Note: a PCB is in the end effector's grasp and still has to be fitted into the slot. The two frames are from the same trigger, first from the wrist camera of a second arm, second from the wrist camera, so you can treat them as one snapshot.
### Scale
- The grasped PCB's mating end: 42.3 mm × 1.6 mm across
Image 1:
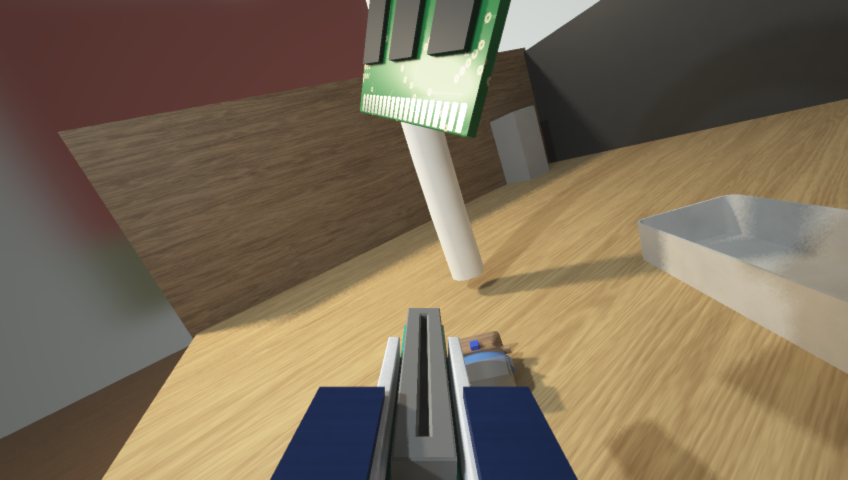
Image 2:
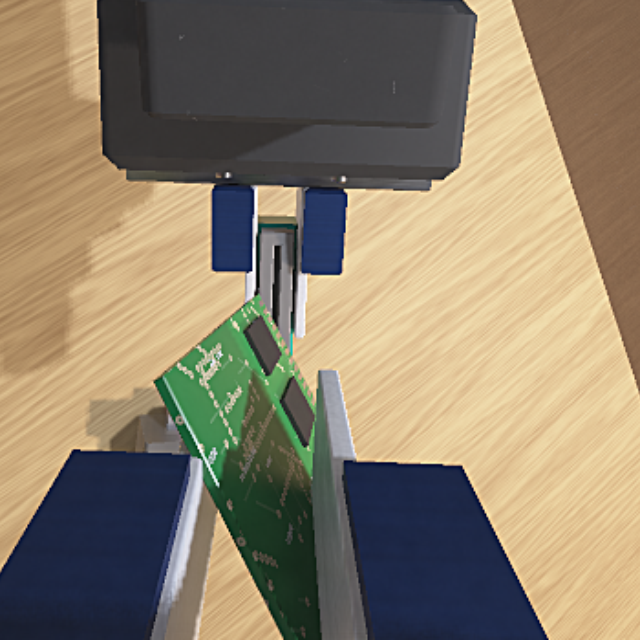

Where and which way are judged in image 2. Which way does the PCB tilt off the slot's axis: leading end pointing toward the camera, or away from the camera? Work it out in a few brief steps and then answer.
Leading end at (300,379)
50 mm back along its center line: (253,512)
If it were straight, that would be at (329,573)
The difference has a component of 59.1 px toward the camera
At about 7.0 px/mm, that's 59.1 / 7.0 = 8.4 mm
Its rear end leans asin(8.4 / 50) = 10° that way, so its leading end points away from the camera
Final answer: Away
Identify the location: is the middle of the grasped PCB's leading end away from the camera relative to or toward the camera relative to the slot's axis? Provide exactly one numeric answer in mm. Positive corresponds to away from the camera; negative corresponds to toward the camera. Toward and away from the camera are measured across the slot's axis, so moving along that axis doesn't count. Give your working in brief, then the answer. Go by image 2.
Image 2: leading end at (300,379), slot at (274,309)
Image 1: leading end at (400,121), slot at (423,356)
Let g be the gap along the axis, d the offset away from image 2's camera, and s the offset to the right in image 2
s ≈ 5.0 mm
In image 2 it looks 15.7 mm out along the axis: 0.35 g + 0.94 d - 0.04 s = 15.7
In image 1 it looks 41.2 mm out along the axis: 0.8 g + 0.6 d - 0.08 s = 41.2
Solving: g = 54.5 mm, d = -3.4 mm
Final answer: -3.4
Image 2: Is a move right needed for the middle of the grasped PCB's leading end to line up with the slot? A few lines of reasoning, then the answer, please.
Leading end at (300,379), slot at (274,309)
Gap along the axis ≈ 54.8 mm
Pushed straight in, it lands at (288,297)
Its miss has a component of 15.0 px right
Scale that way ≈ 3.01 px/mm
Offset = 15.0 / 3.01 = 5.0 mm
Final answer: No
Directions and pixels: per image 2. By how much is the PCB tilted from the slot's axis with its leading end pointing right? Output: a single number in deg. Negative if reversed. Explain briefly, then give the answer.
Leading end at (300,379)
50 mm back along its center line: (253,512)
If it were straight, that would be at (329,573)
The difference has a component of 69.9 px left
At about 7.84 px/mm, that's 69.9 / 7.84 = 8.9 mm
Its rear end leans asin(8.9 / 50) = 10° that way, so its leading end points right
Final answer: 10
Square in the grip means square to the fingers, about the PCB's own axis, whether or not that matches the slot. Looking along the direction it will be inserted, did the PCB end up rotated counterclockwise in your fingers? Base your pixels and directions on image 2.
Yes
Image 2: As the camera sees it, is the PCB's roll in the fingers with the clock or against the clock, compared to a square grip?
against the clock
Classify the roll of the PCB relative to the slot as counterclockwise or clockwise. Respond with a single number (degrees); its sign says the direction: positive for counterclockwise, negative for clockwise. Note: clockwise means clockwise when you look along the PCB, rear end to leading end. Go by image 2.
32
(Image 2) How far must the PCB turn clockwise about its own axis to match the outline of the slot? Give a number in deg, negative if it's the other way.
32
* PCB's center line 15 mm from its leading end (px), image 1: (415,27)
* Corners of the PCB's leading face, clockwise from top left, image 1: (360,112), (366,113), (474,139), (465,137)
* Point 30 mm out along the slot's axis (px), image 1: (423,241)
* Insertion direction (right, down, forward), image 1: [0.00, 0.97, 0.25]
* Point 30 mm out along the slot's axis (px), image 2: (277,348)
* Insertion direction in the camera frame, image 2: [-0.02, -0.15, 0.99]
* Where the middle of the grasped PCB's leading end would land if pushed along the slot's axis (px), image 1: (405,367)
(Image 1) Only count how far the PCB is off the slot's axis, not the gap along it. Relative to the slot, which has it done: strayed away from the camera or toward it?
toward
